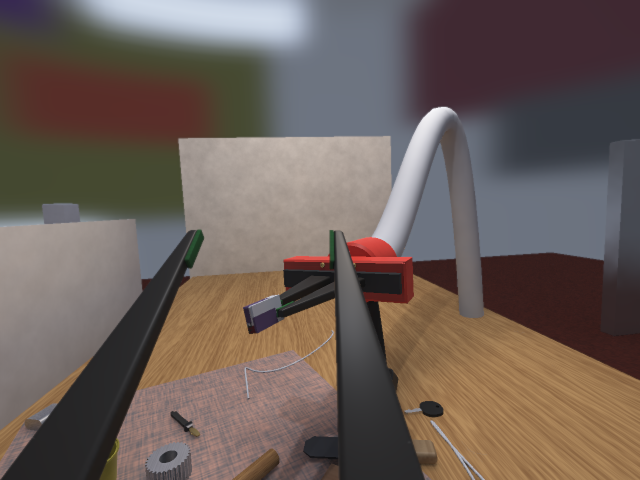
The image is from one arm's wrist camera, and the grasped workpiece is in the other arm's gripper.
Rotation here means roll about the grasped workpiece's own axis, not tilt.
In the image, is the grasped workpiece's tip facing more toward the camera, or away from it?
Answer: toward
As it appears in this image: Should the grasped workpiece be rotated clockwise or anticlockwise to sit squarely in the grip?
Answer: clockwise
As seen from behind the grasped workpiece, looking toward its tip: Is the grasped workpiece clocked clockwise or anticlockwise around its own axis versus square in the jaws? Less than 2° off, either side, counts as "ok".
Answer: clockwise
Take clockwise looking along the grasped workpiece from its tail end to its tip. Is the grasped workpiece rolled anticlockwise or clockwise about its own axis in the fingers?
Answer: clockwise
